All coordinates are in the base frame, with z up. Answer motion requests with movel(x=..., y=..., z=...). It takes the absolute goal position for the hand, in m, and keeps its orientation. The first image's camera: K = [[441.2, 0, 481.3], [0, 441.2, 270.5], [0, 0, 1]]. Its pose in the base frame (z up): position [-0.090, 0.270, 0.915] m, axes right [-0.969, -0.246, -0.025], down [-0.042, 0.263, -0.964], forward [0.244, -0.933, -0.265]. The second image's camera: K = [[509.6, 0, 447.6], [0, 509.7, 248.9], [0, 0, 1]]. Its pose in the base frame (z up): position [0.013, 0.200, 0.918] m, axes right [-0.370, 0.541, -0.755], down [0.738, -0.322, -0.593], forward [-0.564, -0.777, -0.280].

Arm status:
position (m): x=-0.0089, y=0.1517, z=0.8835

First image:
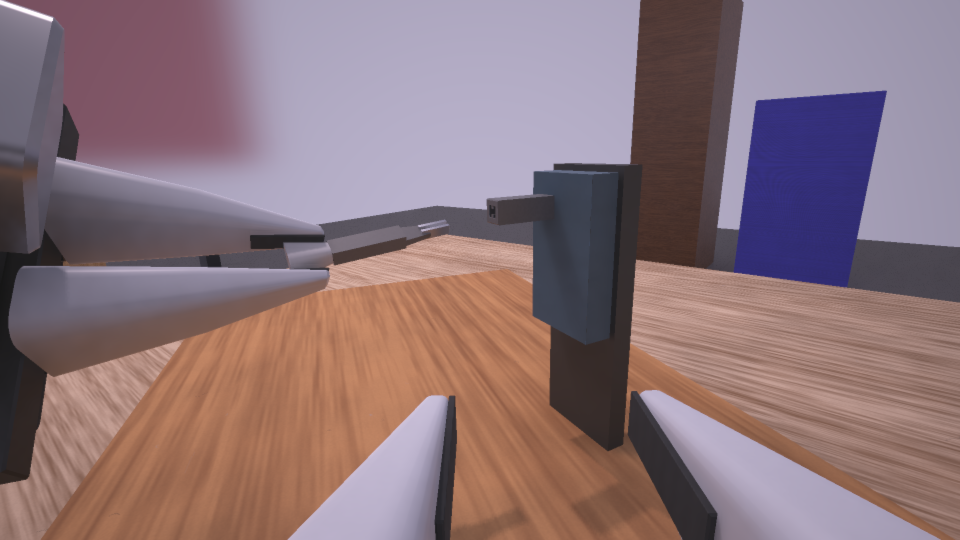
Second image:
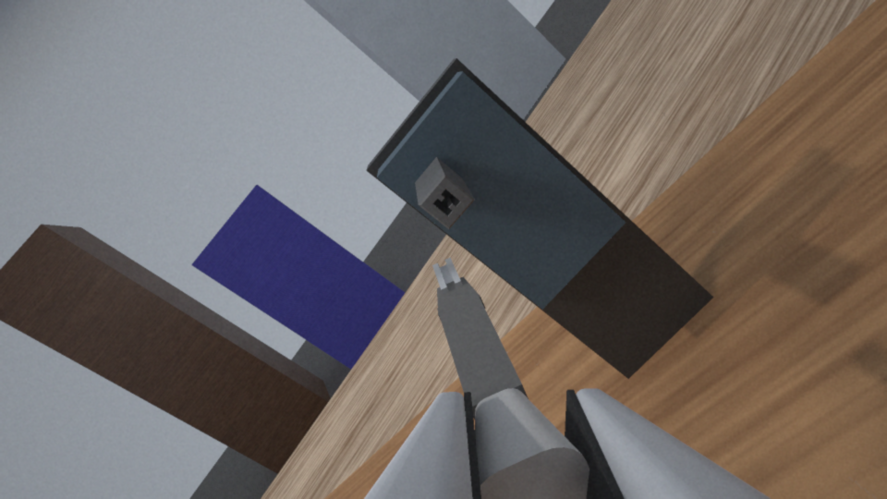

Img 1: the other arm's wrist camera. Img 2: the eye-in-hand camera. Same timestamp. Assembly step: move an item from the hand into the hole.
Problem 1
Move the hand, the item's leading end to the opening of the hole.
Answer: movel(x=-0.0248, y=0.1485, z=0.8885)
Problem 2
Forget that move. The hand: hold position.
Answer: movel(x=-0.0089, y=0.1517, z=0.8835)
